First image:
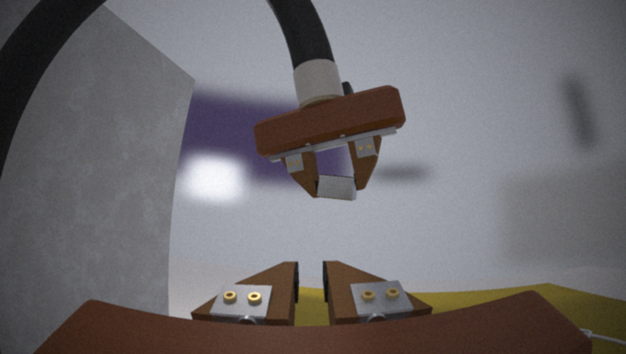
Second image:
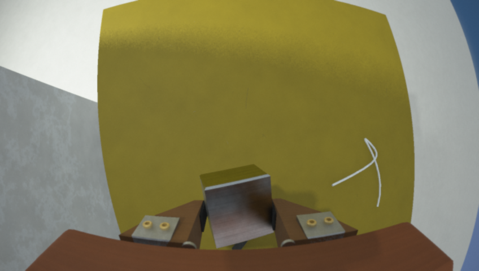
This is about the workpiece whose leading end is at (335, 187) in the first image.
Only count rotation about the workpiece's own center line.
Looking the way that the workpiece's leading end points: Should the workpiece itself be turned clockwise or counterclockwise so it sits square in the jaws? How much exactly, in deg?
Clockwise, 16 degrees
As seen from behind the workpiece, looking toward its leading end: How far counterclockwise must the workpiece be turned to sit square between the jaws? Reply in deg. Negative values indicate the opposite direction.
-16
